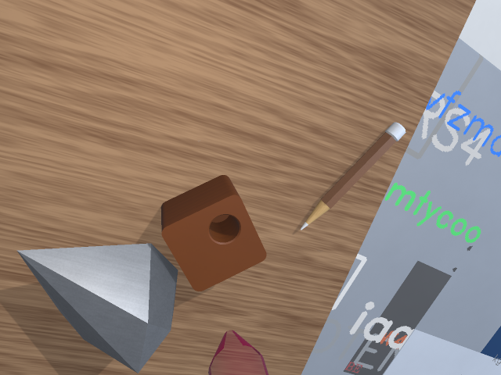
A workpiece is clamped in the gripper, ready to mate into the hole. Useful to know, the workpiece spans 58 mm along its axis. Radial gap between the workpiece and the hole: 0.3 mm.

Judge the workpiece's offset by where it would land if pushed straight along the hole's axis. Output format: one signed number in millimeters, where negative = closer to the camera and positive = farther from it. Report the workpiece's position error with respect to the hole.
-8.4

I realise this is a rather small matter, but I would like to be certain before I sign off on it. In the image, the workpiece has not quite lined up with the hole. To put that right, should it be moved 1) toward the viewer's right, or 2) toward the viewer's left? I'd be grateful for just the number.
1

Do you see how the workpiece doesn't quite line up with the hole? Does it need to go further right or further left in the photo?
It needs to go further right.

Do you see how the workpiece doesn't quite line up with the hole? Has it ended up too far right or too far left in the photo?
It's ended up too far left.
